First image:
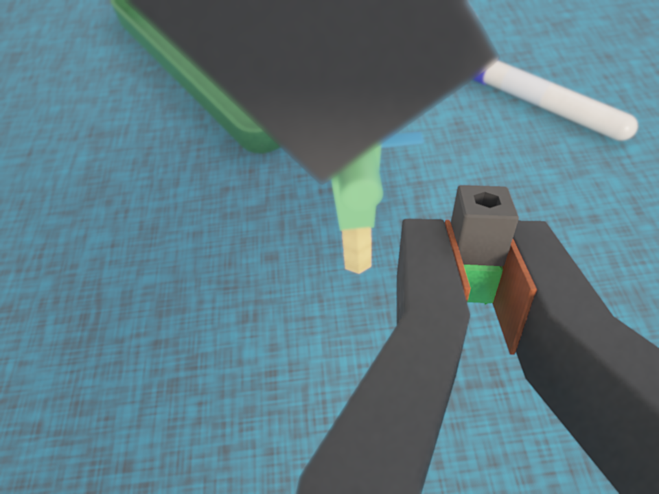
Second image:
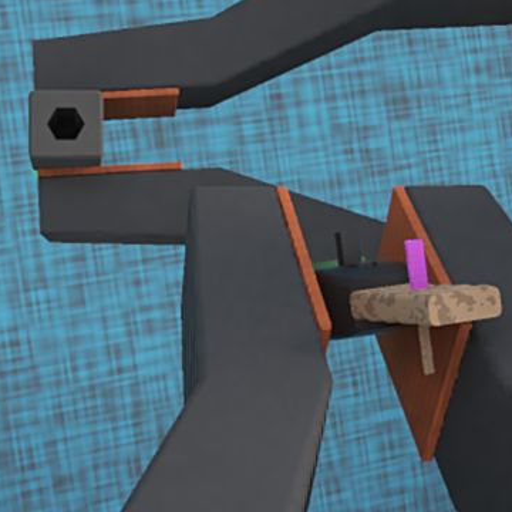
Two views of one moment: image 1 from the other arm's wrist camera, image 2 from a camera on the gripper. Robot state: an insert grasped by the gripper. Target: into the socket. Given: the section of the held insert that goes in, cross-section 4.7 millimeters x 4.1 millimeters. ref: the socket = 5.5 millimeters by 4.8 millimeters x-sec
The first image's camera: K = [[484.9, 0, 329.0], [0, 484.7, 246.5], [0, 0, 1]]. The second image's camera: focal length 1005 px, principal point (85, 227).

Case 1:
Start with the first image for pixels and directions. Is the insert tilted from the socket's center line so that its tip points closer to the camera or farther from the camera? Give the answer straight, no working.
Farther
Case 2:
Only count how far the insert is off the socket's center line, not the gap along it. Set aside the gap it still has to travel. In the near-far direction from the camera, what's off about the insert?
It's too near the camera.
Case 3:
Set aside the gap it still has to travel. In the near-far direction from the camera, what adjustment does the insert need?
Move it farther from the camera.
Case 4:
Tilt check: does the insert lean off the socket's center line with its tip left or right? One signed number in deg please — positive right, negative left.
+1
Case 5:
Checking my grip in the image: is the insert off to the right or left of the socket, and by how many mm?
Left, 20.1 mm
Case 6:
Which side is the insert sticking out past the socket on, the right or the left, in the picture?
left
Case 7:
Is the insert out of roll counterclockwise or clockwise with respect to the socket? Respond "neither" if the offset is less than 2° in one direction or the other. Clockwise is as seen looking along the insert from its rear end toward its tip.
Counterclockwise
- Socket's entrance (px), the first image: (487, 199)
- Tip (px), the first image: (357, 262)
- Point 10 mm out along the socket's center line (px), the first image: (498, 152)
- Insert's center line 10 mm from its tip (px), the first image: (355, 220)
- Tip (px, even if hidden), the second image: (207, 290)
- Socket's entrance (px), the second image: (65, 123)
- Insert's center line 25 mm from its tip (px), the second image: (277, 294)
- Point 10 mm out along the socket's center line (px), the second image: (65, 108)
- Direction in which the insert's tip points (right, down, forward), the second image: [-0.20, 0.04, 0.98]
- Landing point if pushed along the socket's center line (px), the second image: (206, 290)
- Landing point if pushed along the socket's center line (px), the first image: (357, 264)
